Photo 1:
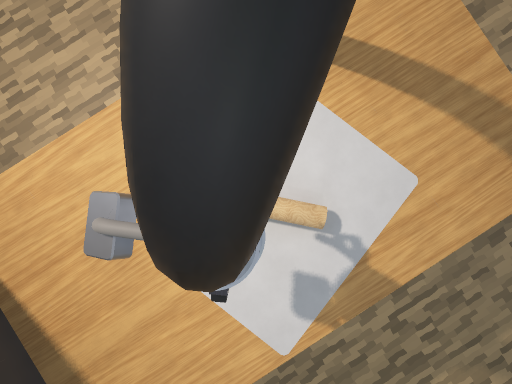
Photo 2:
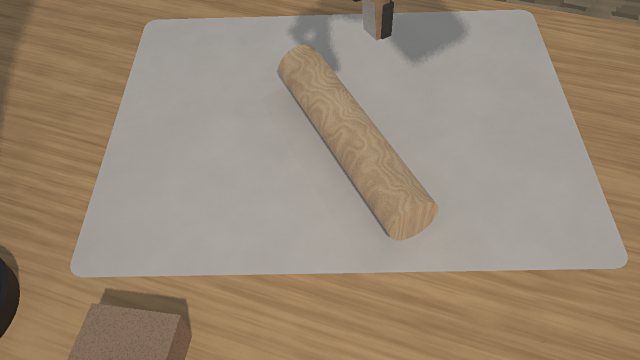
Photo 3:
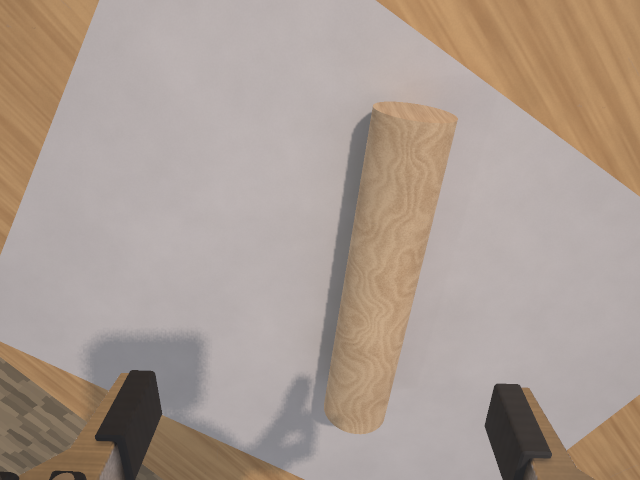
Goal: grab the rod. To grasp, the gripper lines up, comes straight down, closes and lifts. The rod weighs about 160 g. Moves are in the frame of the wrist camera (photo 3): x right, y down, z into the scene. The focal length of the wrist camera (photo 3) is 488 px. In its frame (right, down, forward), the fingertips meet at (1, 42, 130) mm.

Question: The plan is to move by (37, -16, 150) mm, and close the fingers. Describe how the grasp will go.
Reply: It's held firmly, and lifts cleanly.

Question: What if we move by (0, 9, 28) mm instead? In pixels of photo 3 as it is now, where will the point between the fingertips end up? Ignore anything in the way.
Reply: (322, 398)

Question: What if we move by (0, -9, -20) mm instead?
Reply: (323, 389)
